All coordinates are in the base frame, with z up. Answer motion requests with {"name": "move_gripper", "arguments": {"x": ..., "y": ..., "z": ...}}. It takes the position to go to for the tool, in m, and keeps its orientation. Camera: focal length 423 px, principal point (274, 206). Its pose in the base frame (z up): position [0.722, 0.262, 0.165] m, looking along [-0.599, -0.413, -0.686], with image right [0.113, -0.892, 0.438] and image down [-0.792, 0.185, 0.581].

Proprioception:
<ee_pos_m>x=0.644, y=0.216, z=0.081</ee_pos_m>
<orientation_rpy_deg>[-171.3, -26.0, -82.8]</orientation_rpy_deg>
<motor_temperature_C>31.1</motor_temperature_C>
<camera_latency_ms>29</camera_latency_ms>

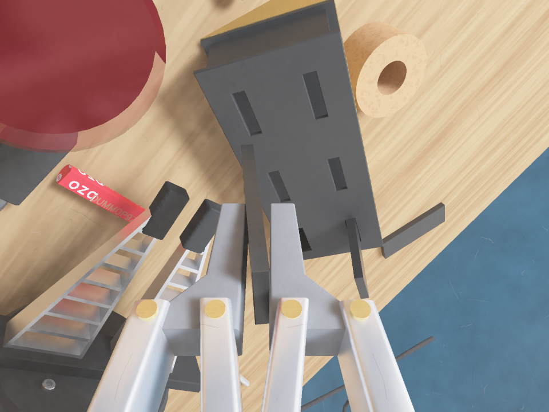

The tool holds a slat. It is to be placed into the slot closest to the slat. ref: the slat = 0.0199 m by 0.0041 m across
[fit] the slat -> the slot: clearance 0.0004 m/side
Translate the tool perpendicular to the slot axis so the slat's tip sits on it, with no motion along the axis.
{"name": "move_gripper", "arguments": {"x": 0.645, "y": 0.218, "z": 0.080}}

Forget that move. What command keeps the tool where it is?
{"name": "move_gripper", "arguments": {"x": 0.644, "y": 0.216, "z": 0.081}}

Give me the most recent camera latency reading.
29 ms
